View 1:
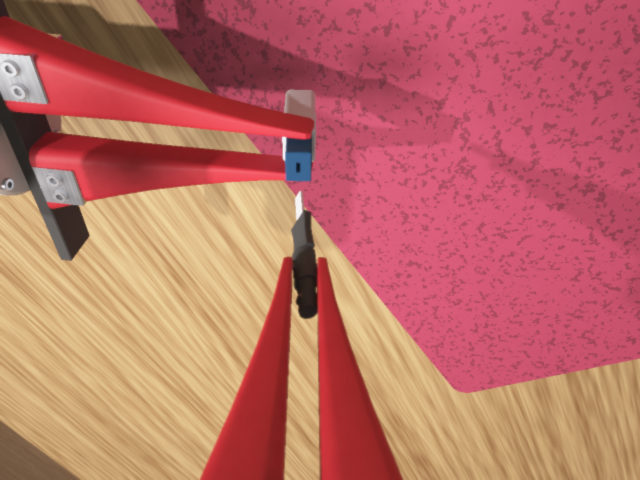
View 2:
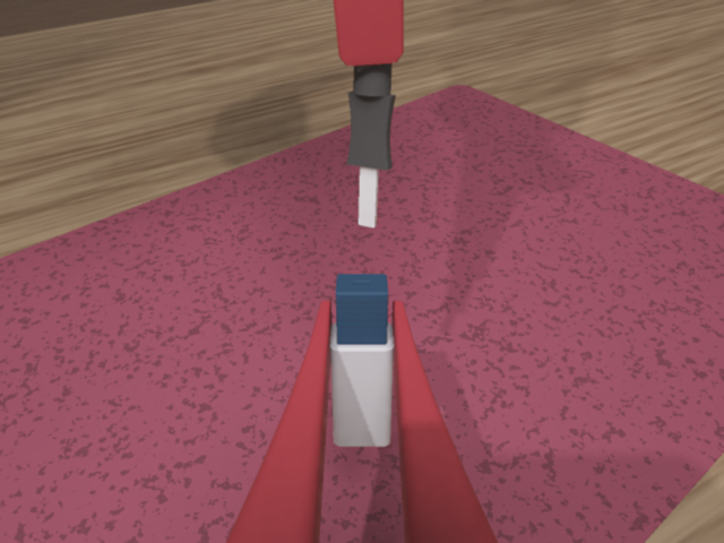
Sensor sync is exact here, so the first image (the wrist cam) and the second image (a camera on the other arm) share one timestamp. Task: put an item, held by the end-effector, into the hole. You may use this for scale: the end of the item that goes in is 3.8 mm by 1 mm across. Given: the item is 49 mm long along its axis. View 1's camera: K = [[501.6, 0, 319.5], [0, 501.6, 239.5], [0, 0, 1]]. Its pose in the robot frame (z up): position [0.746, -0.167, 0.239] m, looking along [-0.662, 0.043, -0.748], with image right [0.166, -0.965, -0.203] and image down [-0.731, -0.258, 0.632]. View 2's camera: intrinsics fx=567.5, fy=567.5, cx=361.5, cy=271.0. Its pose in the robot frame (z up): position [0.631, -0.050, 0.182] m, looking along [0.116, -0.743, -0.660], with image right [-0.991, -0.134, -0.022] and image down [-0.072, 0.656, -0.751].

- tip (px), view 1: (299, 195)
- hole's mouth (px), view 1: (298, 167)
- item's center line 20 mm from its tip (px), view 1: (302, 236)
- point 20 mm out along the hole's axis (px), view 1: (297, 202)
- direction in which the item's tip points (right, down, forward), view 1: [-0.08, -0.69, 0.72]
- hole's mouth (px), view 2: (361, 282)
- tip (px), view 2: (367, 225)
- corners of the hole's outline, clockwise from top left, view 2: (353, 281), (370, 281), (370, 284), (353, 284)
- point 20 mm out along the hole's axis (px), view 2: (361, 201)
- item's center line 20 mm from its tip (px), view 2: (370, 133)
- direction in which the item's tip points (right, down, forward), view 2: [-0.03, 0.91, 0.42]
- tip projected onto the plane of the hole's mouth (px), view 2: (367, 281)
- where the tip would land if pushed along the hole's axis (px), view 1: (299, 170)

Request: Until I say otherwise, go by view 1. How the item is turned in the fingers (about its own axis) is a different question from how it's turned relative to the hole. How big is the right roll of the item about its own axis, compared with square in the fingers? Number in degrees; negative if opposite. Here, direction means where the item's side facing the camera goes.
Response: +26

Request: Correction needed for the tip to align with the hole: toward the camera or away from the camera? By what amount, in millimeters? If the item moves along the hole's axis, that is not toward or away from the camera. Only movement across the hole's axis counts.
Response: toward, 1 mm

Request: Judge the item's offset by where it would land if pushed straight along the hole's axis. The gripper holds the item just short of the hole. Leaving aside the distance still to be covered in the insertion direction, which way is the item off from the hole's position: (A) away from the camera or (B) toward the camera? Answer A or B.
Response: A

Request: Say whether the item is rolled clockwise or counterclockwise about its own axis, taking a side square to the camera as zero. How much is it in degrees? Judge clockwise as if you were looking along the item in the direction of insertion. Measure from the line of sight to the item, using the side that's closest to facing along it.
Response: clockwise, 29°

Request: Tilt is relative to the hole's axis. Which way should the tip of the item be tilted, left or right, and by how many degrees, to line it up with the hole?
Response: Right, 4 degrees

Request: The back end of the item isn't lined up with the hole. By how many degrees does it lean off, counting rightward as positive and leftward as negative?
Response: +4°

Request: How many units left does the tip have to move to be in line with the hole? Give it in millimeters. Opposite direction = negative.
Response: +1

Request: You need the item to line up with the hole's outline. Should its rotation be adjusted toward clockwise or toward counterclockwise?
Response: It should be adjusted toward counterclockwise.

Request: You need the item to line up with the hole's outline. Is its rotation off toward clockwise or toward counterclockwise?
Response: It's off toward clockwise.

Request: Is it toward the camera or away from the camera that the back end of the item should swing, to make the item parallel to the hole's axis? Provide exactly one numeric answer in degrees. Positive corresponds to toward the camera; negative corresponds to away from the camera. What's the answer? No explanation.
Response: +1

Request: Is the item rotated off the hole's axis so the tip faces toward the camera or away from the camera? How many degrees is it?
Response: toward, 1°

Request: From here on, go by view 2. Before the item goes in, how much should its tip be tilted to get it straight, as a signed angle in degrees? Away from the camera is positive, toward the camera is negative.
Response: +4°

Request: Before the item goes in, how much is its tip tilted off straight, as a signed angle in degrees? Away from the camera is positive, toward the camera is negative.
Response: -4°
